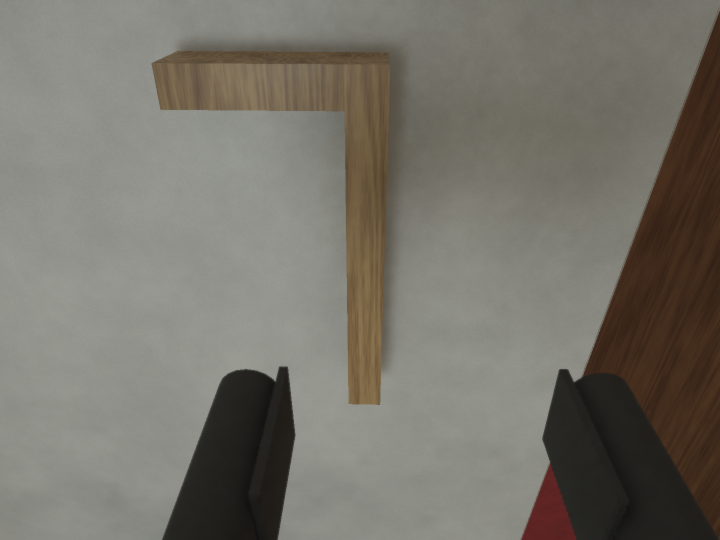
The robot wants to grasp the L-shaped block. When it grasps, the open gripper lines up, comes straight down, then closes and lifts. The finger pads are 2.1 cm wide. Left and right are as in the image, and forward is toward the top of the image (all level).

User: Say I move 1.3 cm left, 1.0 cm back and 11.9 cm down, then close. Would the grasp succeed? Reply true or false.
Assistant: true
